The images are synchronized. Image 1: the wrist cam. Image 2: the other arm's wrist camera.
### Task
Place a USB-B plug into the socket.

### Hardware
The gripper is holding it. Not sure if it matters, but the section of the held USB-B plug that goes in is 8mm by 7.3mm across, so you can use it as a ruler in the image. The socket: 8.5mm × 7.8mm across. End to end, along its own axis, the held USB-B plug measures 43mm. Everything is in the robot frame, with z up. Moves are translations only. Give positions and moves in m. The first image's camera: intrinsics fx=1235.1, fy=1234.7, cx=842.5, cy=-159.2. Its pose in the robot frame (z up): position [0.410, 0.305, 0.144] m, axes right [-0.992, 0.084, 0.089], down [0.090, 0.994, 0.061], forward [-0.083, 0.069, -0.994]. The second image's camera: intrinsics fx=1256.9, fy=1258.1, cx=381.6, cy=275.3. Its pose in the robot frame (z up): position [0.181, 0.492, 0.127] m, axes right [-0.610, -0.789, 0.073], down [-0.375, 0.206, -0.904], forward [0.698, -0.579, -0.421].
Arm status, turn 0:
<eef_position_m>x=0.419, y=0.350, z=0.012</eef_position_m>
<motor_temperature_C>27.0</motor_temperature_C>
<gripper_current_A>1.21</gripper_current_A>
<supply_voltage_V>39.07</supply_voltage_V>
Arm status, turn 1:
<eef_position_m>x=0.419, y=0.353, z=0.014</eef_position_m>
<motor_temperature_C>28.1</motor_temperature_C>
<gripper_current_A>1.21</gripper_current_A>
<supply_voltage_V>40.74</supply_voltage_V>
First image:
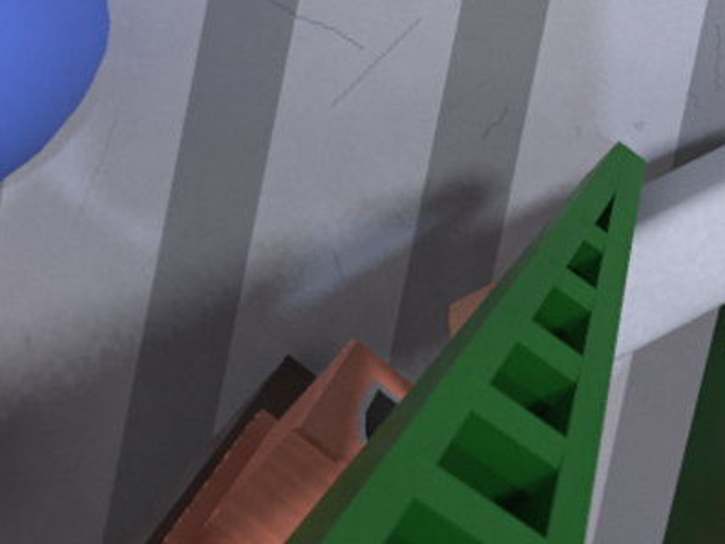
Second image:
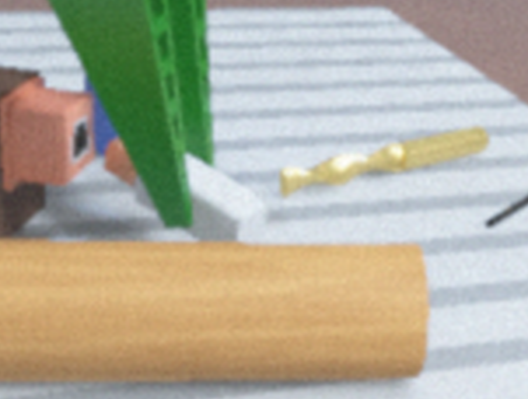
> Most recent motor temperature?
28.1 C
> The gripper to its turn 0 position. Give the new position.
x=0.419, y=0.350, z=0.012
